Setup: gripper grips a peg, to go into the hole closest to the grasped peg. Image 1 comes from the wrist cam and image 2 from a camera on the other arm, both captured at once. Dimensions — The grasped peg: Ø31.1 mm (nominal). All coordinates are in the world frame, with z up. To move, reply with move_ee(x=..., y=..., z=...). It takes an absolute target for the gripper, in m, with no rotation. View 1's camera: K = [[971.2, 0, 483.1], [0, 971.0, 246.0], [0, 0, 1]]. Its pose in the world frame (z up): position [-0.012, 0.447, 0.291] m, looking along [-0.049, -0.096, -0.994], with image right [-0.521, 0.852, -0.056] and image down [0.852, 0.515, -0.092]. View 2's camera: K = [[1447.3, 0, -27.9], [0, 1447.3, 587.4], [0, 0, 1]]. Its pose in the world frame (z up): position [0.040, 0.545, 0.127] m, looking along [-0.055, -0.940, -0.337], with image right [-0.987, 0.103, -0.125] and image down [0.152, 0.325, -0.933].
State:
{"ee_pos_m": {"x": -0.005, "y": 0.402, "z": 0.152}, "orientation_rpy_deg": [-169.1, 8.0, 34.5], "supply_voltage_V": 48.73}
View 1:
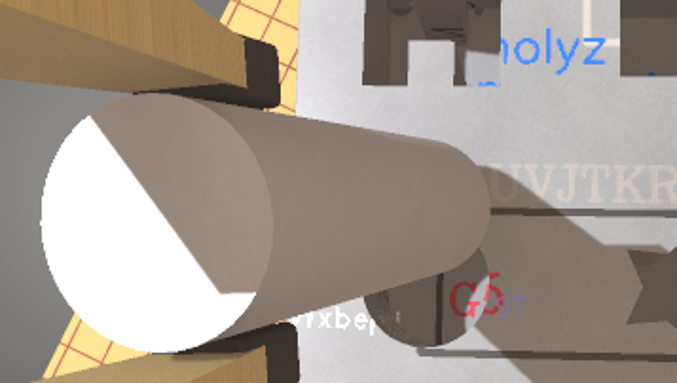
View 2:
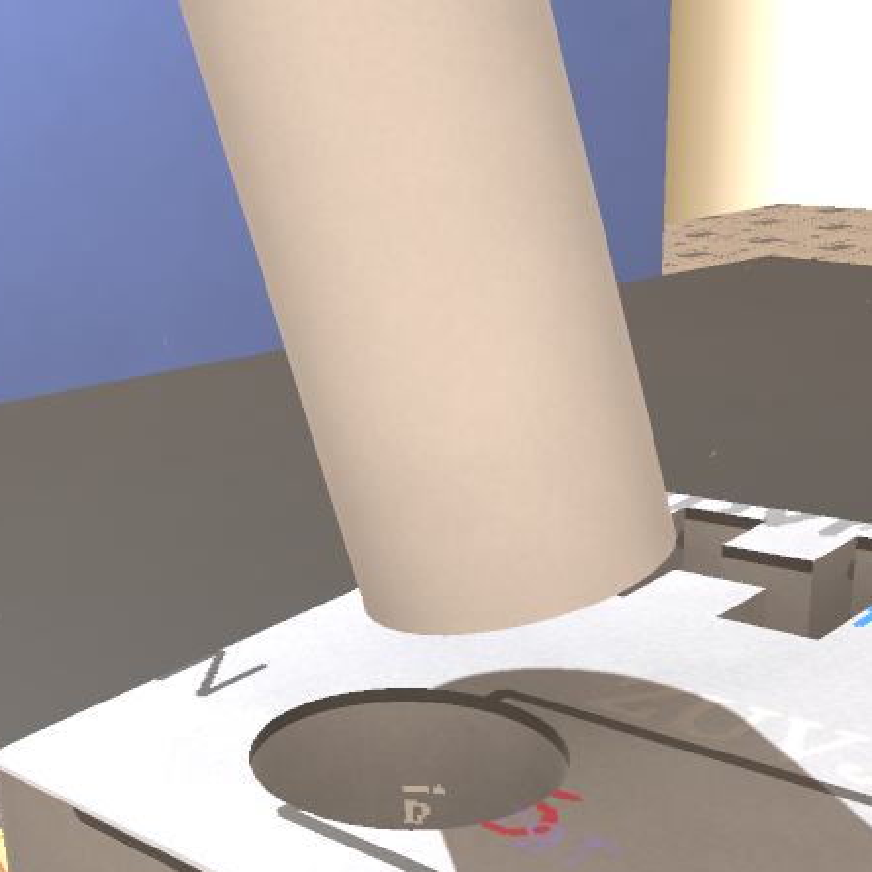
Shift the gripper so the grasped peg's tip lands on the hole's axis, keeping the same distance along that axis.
move_ee(x=0.010, y=0.409, z=0.152)
